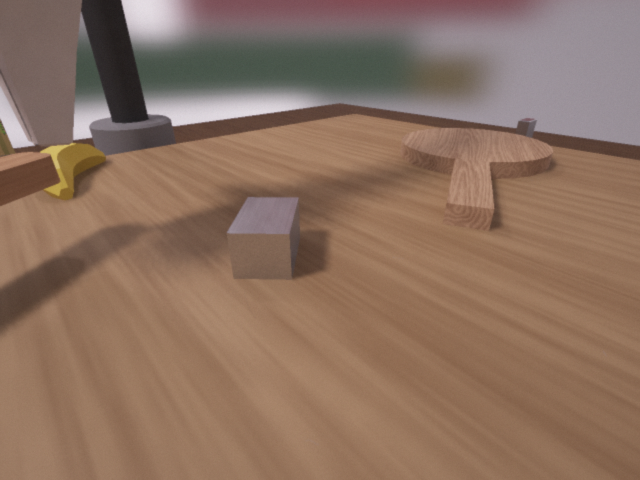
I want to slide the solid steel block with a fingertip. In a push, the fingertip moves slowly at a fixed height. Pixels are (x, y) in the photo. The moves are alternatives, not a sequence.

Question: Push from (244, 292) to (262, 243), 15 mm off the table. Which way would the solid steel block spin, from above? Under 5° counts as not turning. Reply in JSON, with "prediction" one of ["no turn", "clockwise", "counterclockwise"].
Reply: {"prediction": "no turn"}

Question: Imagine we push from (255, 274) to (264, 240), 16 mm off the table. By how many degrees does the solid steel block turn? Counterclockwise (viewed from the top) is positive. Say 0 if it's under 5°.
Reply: 0

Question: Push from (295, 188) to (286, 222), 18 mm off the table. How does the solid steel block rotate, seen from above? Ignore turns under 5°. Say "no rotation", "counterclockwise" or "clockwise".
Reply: clockwise

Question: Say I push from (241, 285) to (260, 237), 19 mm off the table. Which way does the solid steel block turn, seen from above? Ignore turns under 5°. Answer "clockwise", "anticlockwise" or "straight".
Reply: straight

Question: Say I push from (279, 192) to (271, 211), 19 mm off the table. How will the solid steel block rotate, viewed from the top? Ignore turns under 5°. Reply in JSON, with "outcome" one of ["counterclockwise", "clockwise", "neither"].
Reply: {"outcome": "neither"}

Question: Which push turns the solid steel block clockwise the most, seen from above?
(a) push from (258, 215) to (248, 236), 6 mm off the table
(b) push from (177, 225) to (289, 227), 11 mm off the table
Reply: (b)
